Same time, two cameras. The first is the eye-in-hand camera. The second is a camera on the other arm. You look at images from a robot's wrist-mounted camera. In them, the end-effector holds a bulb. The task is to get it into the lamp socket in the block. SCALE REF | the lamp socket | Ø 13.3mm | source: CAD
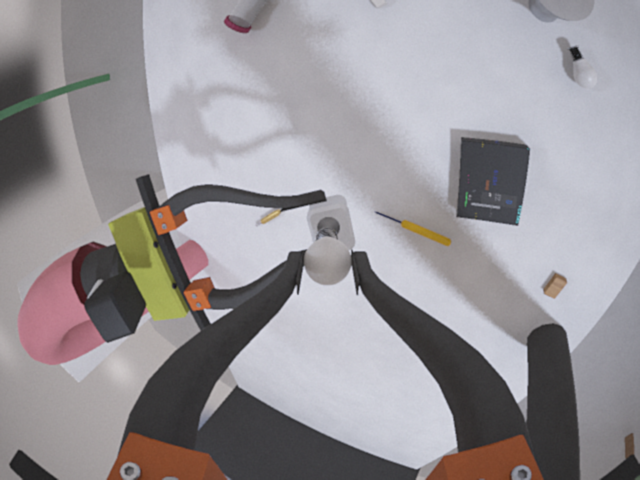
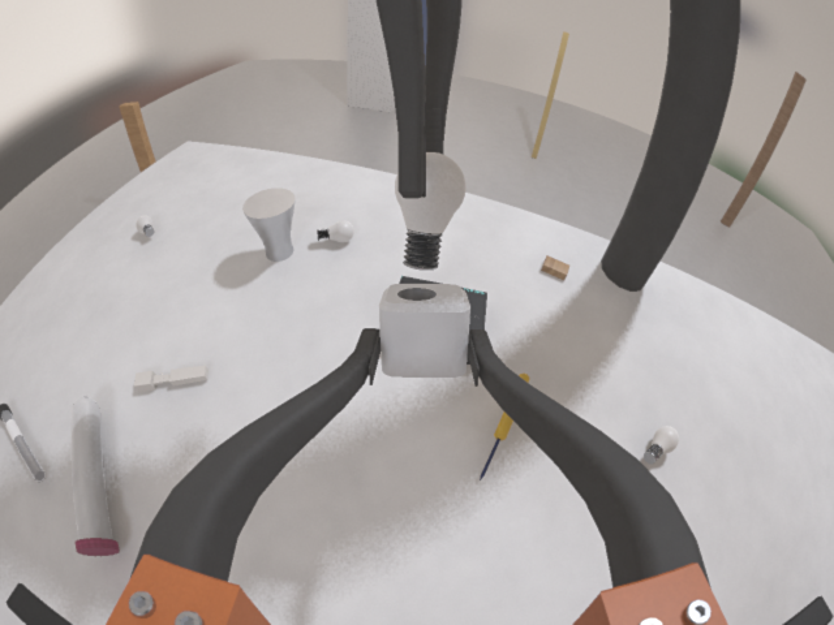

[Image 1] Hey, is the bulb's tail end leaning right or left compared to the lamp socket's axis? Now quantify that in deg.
1° right

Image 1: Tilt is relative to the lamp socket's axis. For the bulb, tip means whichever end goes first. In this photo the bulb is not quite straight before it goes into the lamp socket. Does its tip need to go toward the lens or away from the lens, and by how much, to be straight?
Away from the lens, 6°

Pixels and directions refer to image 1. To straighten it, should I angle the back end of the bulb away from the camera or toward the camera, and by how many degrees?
Toward the camera, 6 degrees
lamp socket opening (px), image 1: (328, 227)
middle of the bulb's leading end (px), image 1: (326, 236)
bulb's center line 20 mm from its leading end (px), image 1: (327, 255)
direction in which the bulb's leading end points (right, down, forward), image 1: [0.00, -0.47, 0.88]
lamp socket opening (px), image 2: (416, 293)
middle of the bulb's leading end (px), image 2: (420, 265)
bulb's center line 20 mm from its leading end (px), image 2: (428, 205)
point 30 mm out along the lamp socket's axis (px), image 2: (417, 205)
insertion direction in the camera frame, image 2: [0.00, 0.93, 0.37]
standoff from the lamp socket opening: 10.3 mm
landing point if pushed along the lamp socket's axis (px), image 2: (420, 295)
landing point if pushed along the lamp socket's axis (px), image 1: (326, 230)

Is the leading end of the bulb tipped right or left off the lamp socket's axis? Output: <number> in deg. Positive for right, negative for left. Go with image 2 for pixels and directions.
-7

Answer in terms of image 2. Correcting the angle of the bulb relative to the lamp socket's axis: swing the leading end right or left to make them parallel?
right
